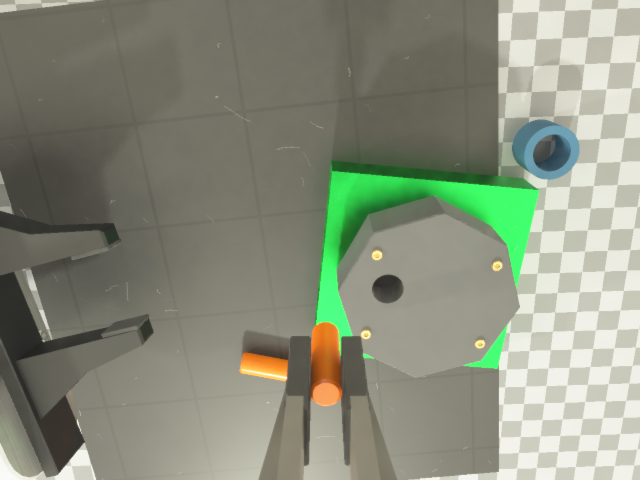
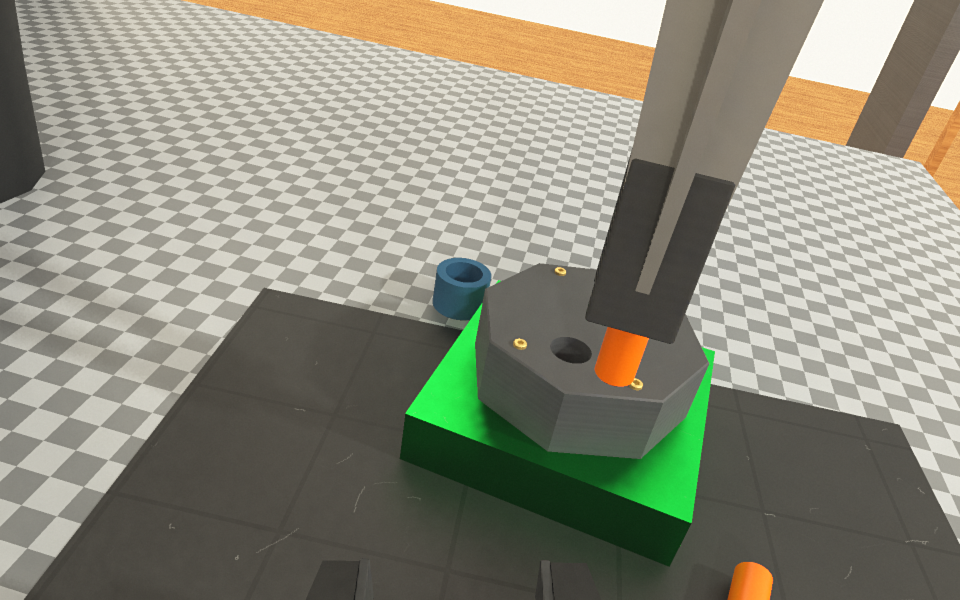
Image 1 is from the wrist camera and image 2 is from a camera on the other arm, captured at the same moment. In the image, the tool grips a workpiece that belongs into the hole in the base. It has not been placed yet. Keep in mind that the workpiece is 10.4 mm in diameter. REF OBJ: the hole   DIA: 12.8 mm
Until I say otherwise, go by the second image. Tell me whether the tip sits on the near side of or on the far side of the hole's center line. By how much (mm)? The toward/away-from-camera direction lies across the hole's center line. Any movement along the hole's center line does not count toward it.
24.6 mm to the near side
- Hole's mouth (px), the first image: (387, 289)
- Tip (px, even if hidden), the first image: (325, 332)
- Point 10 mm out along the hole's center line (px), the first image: (390, 300)
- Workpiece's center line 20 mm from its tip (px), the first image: (325, 360)
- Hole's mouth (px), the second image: (570, 349)
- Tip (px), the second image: (613, 375)
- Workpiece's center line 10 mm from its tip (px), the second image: (623, 345)
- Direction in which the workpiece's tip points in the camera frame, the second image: [-0.14, 0.81, 0.56]
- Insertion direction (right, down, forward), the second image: [-0.15, 0.81, 0.56]
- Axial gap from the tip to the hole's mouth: 14.2 mm
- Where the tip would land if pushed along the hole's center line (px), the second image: (599, 415)
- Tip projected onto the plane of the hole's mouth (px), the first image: (325, 315)
